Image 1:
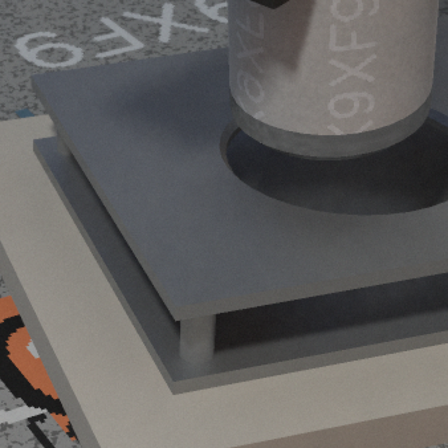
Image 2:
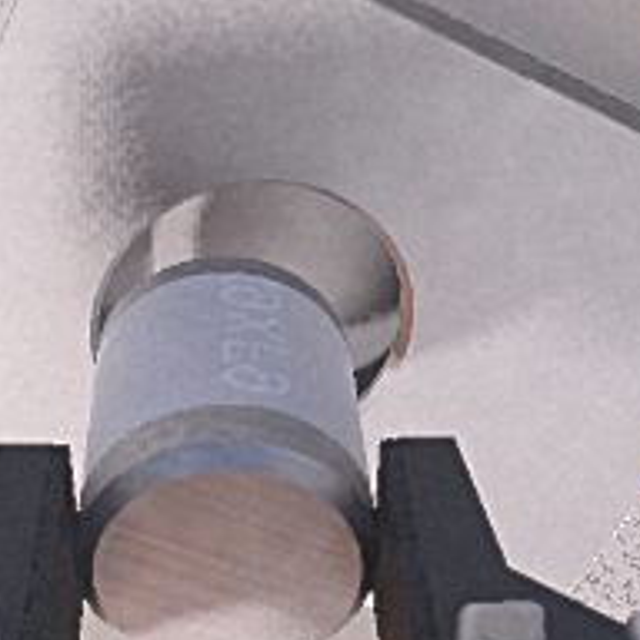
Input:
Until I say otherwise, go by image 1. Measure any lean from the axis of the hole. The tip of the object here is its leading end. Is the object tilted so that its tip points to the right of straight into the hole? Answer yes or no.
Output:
yes

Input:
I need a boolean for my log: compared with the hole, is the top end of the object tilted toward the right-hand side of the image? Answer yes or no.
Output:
no

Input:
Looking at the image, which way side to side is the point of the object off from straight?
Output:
Right

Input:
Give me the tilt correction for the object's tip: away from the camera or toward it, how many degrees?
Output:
Toward the camera, 6°

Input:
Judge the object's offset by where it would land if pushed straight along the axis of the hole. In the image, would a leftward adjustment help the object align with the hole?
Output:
No

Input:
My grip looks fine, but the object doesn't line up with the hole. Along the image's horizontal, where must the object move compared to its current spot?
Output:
To the right of it.

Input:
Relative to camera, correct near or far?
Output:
Far

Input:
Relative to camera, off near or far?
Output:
Near

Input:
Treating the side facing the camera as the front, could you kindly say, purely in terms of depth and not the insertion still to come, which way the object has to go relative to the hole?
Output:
Toward the back
